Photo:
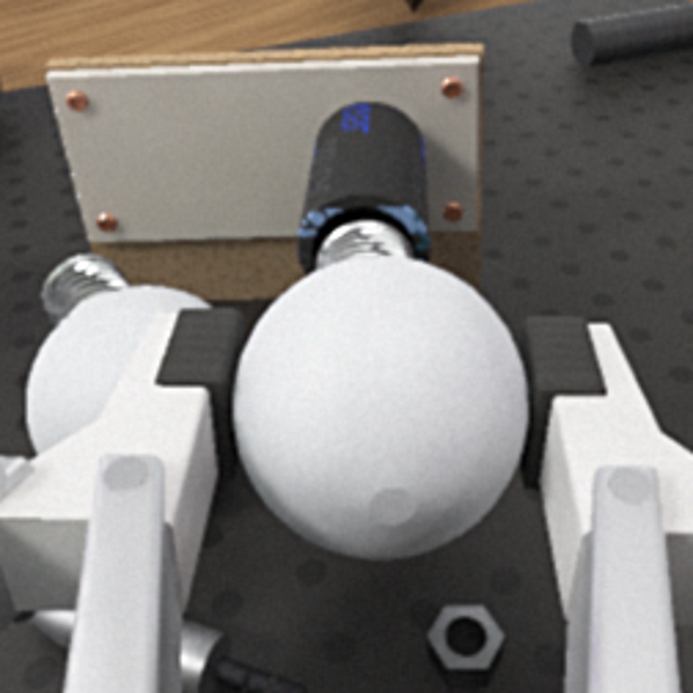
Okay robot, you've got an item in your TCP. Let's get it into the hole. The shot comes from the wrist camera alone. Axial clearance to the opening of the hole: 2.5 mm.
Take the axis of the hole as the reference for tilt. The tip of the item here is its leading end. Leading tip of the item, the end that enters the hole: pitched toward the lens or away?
Away

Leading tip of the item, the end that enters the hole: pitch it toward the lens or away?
Toward the lens

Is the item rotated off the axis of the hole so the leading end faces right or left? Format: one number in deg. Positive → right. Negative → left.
-5

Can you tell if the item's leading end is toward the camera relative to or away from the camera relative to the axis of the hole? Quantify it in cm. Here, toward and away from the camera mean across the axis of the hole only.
Away, 0.08 cm
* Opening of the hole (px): x=363, y=251
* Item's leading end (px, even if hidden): x=365, y=263
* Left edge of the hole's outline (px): x=311, y=247
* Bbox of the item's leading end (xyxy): [321, 223, 409, 301]
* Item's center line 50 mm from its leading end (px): x=387, y=458
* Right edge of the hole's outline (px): x=415, y=254
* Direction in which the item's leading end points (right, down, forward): [-0.08, -0.40, 0.91]
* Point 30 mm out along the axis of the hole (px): x=355, y=366
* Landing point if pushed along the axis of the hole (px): x=366, y=255
